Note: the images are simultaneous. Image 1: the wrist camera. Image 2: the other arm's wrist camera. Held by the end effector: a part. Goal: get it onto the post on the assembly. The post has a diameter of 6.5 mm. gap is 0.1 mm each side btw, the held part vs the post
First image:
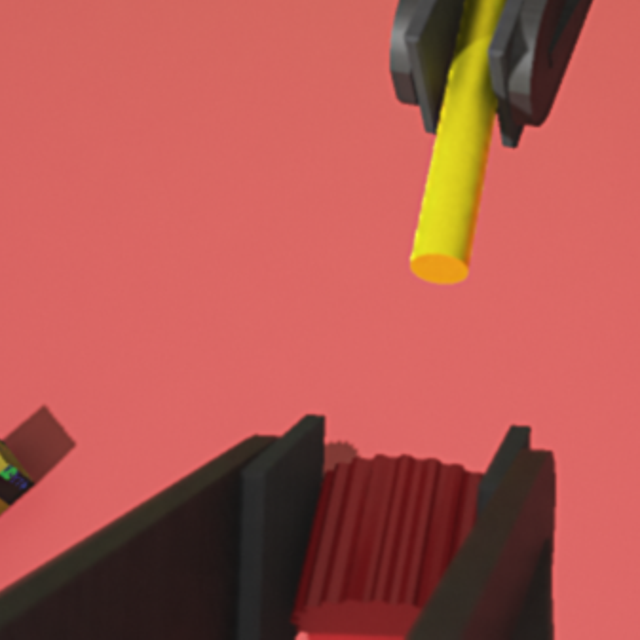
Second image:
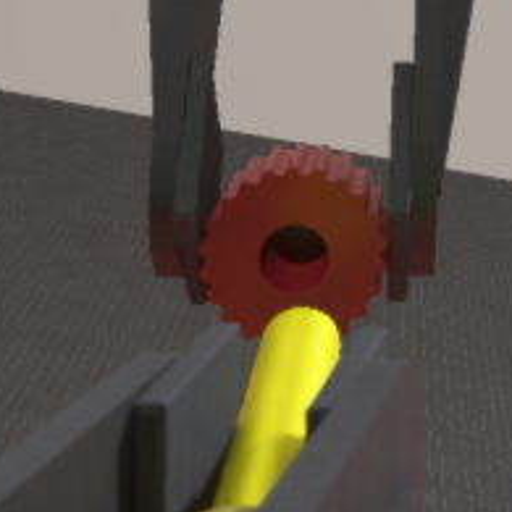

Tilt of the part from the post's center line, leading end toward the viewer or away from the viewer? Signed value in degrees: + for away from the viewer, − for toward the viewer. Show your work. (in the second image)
Leading end at (294, 258)
10 mm back along its center line: (300, 234)
If it were straight, that would be at (300, 234)
The difference has a component of 0.0 px toward the viewer
At about 9.68 px/mm, that's 0.0 / 9.68 = 0.0 mm
Its tail end leans asin(0.0 / 10) = 0° that way
Final answer: 0
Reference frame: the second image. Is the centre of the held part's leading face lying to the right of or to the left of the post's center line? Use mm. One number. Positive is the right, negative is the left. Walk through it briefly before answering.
Leading end at (294, 258), post at (300, 346)
Gap along the axis ≈ 25.7 mm
Pushed straight on, it lands at (273, 335)
Its miss has a component of 28.8 px to the left
Scale that way ≈ 12.13 px/mm
Offset = 28.8 / 12.13 = 2.4 mm
Final answer: -2.4
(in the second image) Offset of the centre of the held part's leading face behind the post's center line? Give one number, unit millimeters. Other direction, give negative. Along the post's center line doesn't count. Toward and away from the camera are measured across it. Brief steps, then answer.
The second image: leading end at (294, 258), post at (300, 346)
The first image: leading end at (417, 492), post at (439, 269)
Let g be the gap along the axis, d the offset away from the second image's camera, and s the offset to the right in the second image
s ≈ -2.4 mm
In the second image it looks 8.0 mm out along the axis: 0.29 g - 0.96 d - 0.02 s = 8.0
In the first image it looks 21.5 mm out along the axis: 0.86 g + 0.45 d + 0.22 s = 21.5
Solving: g = 25.9 mm, d = -0.5 mm
Final answer: -0.5
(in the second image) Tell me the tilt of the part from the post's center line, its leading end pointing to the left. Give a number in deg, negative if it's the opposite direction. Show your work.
Leading end at (294, 258)
10 mm back along its center line: (300, 234)
If it were straight, that would be at (300, 234)
The difference has a component of 0.0 px to the right
At about 9.82 px/mm, that's 0.0 / 9.82 = 0.0 mm
Its tail end leans asin(0.0 / 10) = 0° that way
Final answer: 0
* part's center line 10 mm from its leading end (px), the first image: (398, 597)
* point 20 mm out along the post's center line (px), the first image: (406, 439)
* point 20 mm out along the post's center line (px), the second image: (314, 283)
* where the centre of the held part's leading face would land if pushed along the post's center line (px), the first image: (458, 265)
